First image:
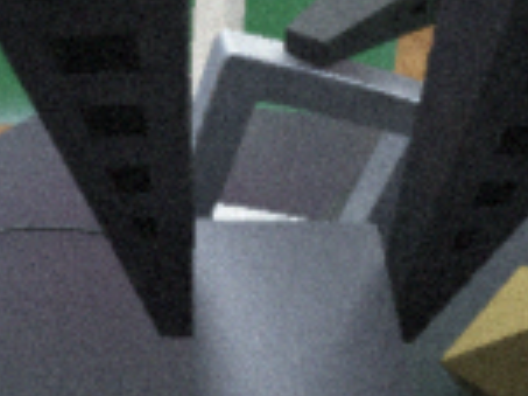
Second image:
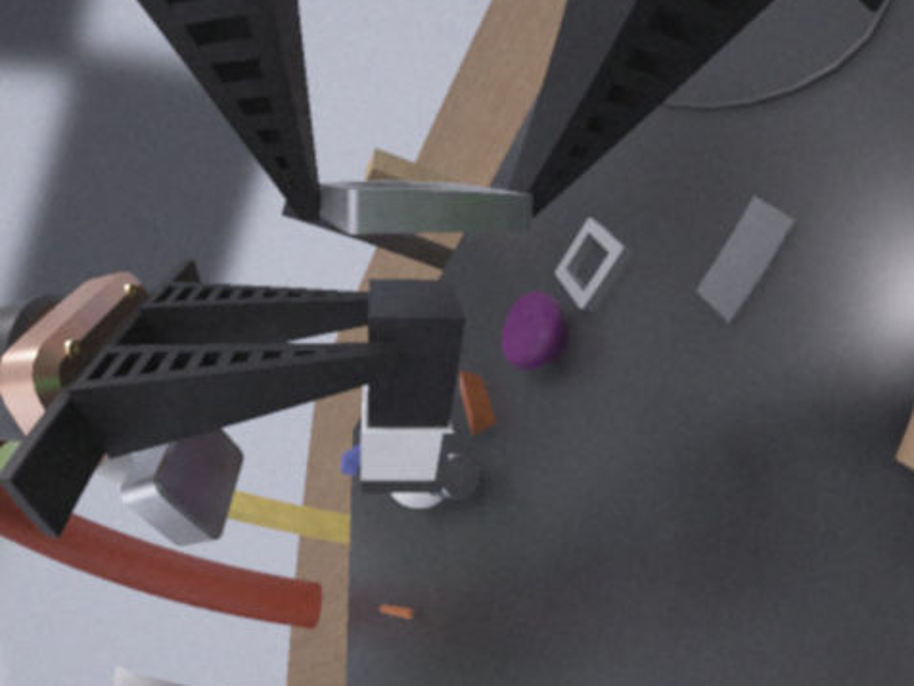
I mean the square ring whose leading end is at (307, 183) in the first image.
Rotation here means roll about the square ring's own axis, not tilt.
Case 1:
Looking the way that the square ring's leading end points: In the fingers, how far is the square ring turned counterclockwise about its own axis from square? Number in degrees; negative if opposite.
17
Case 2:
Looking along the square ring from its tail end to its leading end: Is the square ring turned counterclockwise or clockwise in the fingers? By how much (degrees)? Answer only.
counterclockwise, 17°
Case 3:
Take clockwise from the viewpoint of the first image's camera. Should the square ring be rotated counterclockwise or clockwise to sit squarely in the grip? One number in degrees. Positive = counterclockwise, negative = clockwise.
17
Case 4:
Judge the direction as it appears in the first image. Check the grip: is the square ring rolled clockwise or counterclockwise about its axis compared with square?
clockwise
